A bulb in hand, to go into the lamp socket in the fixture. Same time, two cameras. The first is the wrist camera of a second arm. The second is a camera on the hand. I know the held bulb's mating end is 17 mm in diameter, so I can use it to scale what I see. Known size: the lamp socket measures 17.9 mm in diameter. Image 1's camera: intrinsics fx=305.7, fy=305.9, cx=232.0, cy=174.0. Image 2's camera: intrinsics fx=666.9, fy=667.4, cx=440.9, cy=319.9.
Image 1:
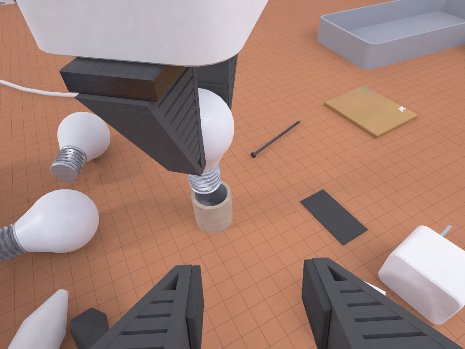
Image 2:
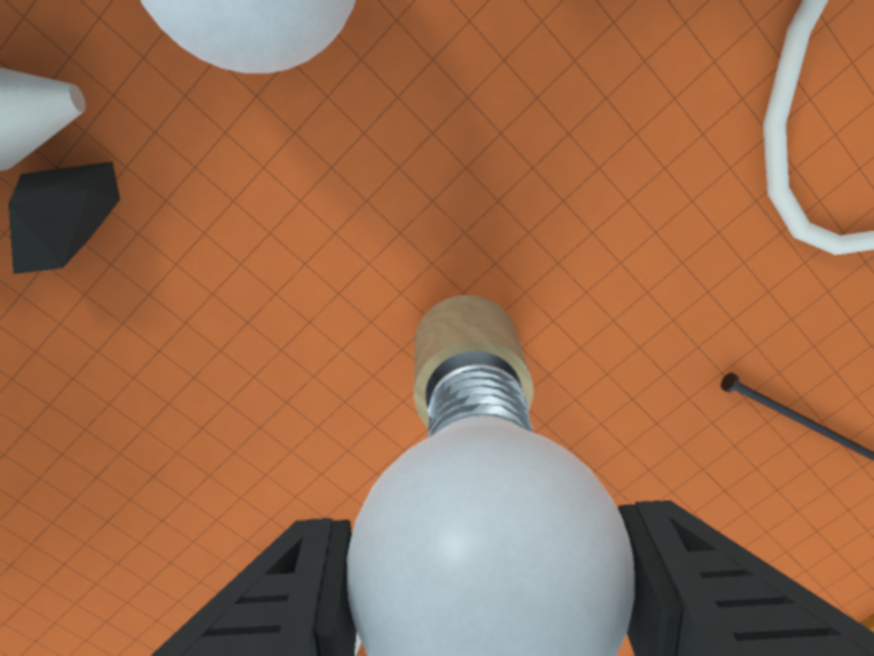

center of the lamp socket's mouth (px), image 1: (211, 193)
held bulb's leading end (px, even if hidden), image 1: (205, 182)
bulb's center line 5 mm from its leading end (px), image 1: (204, 176)
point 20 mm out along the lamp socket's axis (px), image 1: (207, 167)
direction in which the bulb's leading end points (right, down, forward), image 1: [0.05, 0.67, 0.74]
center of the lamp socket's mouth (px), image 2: (473, 394)
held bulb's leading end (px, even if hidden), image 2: (477, 405)
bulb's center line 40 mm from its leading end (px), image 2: (489, 583)
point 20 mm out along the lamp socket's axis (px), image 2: (483, 458)
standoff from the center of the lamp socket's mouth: 8 mm
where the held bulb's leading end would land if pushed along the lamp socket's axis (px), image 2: (474, 382)
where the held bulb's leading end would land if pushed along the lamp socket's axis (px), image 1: (206, 192)
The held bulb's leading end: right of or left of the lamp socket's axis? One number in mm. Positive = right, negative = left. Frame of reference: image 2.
0
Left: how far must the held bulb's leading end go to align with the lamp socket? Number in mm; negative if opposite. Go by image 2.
0
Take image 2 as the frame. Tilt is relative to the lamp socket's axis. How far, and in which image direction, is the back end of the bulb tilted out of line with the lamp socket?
3° to the left
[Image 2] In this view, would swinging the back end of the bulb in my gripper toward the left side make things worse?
Yes
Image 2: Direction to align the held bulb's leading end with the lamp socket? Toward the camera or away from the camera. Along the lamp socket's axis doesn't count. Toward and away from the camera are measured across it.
away
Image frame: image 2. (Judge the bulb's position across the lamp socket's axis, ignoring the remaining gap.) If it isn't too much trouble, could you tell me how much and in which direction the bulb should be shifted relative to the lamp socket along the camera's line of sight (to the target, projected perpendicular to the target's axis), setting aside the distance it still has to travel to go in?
2 mm away from the camera
